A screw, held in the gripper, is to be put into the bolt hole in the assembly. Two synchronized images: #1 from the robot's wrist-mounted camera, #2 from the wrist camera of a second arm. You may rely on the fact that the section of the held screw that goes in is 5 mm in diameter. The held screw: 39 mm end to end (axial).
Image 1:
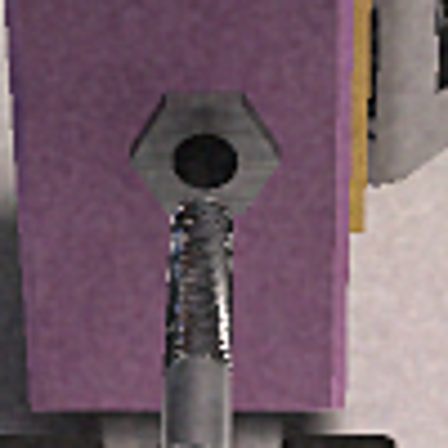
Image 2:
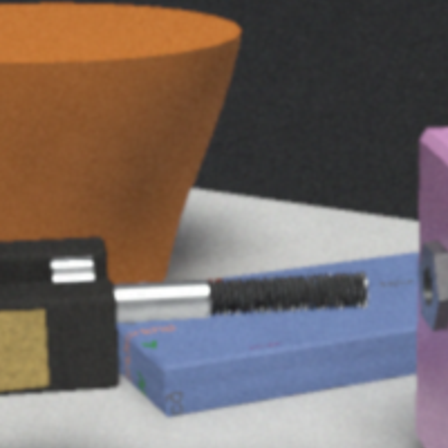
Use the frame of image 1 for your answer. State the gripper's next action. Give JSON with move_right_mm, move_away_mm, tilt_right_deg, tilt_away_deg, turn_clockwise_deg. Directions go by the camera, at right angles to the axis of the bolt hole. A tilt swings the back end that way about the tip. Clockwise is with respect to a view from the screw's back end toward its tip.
{"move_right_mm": 0.0, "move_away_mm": 0.0, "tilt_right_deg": 0, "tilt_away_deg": 0, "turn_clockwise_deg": 0}
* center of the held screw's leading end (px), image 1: [202, 221]
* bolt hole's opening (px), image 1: [204, 161]
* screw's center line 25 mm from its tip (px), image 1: [195, 422]
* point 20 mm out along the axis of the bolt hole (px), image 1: [199, 309]
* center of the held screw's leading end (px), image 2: [365, 289]
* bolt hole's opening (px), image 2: [427, 286]
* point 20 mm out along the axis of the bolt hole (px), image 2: [276, 294]
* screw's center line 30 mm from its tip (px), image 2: [130, 302]
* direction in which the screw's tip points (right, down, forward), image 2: [0.97, -0.05, 0.24]
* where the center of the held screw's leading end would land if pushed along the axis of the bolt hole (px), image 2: [427, 286]
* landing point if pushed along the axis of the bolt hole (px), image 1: [204, 162]
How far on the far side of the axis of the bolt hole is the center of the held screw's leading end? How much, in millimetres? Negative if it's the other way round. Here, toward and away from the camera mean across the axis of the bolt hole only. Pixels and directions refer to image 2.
0.0
